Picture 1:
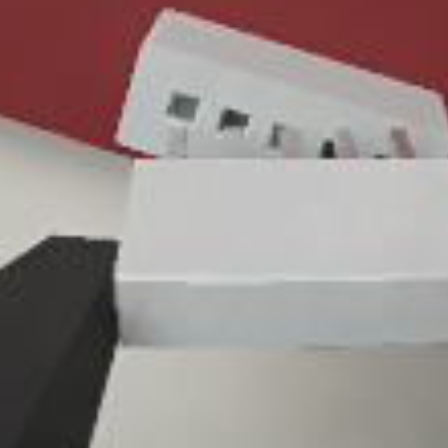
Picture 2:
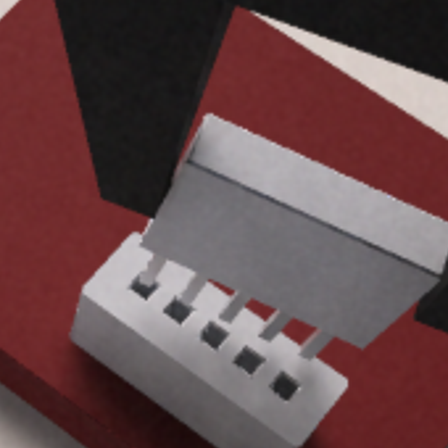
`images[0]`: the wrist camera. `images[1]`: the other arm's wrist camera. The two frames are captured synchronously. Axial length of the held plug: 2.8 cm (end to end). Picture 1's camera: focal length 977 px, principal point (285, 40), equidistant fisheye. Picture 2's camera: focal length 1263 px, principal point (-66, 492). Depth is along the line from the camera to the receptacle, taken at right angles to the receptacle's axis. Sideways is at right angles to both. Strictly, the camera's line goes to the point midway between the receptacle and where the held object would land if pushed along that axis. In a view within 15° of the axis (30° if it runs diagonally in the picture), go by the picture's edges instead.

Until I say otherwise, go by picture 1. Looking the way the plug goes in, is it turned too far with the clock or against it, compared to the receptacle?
Against it
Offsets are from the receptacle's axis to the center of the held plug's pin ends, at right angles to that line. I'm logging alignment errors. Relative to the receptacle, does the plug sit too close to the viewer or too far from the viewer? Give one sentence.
It sits too close to the viewer.
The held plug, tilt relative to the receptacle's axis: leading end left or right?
Left
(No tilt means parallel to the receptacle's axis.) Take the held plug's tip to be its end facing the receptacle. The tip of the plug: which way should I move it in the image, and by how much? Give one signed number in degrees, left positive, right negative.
-6°
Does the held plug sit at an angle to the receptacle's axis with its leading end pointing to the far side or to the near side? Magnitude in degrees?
Near side, 2°
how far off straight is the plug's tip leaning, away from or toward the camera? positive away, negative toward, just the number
-2°
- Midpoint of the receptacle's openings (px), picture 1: (284, 141)
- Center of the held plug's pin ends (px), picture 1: (287, 135)
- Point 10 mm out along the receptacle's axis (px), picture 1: (279, 185)
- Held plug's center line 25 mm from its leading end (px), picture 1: (309, 287)
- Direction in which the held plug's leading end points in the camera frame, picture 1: [-0.06, -0.34, 0.94]
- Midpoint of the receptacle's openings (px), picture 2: (213, 335)
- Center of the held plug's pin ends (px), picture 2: (226, 315)
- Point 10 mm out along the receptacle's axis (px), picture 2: (235, 293)
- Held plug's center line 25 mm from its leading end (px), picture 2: (310, 211)
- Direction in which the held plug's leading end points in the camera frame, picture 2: [-0.11, 0.27, 0.96]
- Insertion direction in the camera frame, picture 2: [-0.03, 0.35, 0.93]
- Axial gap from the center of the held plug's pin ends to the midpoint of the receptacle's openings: 2.5 mm
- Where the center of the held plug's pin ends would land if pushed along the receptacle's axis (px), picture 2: (221, 326)
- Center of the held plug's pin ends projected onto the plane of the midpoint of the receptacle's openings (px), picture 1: (288, 125)
